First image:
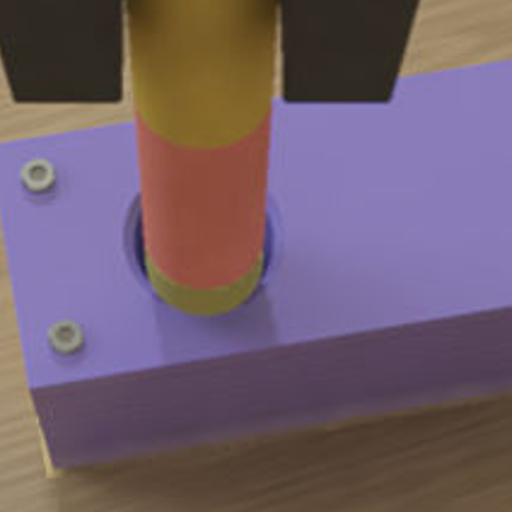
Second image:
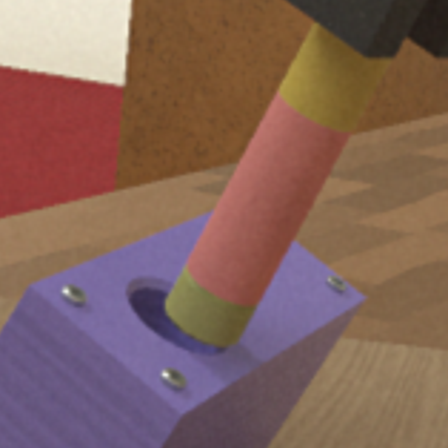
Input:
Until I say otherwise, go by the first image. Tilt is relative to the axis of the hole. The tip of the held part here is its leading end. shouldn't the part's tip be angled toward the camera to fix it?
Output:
no
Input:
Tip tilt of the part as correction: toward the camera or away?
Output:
As correction, the tip should be tilted 4° away from the camera.
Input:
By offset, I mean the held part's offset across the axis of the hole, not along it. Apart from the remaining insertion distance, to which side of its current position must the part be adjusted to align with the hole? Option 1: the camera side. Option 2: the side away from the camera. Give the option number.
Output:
2
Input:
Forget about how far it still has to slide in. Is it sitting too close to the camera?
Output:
Yes
